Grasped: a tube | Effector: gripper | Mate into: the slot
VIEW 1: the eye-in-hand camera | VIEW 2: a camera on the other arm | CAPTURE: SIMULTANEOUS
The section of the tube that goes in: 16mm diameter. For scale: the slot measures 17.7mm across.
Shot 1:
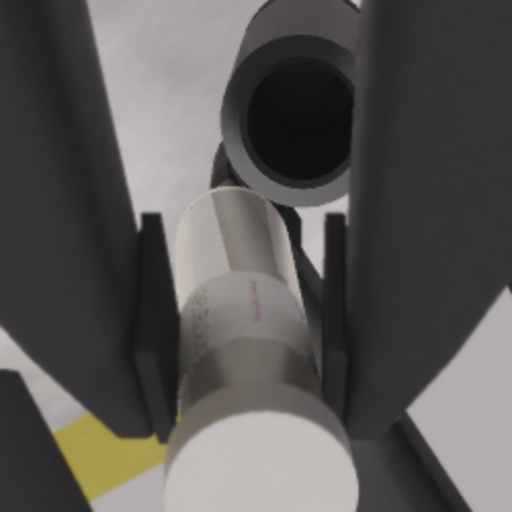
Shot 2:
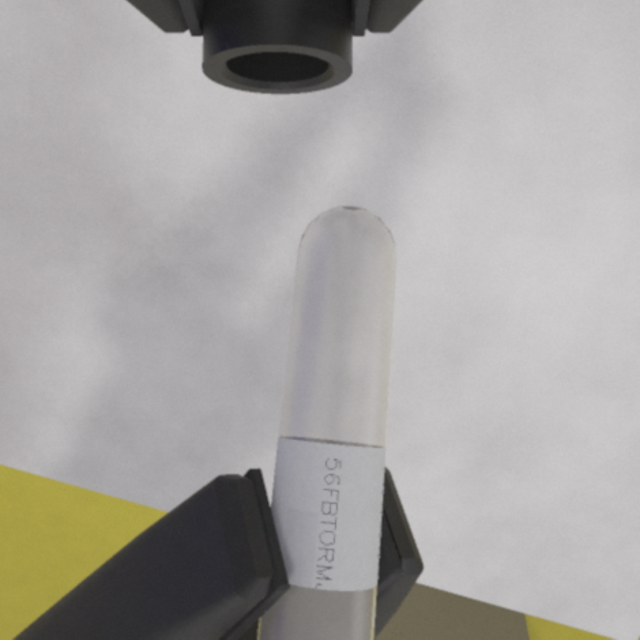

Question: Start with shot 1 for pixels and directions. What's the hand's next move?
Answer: Swing the tube's rear end 7 deg to the left, pivoting on its leading end. Shift the tube 7.9 mm to the right and 9.6 mm nearer to the camera. Then slide it straight in.

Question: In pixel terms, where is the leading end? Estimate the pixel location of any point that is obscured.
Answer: (230, 226)

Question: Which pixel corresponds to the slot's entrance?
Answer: (302, 125)

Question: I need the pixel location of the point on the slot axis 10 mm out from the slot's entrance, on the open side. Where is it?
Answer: (299, 143)

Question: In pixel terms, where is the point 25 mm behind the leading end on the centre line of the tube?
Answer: (238, 297)

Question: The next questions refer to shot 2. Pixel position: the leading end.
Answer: (351, 207)

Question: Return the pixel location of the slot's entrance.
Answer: (277, 71)

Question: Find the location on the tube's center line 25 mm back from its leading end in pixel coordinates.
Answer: (338, 365)

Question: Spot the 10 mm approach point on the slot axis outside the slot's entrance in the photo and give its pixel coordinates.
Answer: (277, 128)

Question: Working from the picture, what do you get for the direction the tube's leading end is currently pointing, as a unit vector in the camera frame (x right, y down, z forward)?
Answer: [0.10, -0.95, 0.31]

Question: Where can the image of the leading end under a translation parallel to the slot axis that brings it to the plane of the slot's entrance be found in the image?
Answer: (349, 69)

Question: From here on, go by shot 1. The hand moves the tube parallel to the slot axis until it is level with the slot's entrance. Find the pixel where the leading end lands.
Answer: (242, 174)
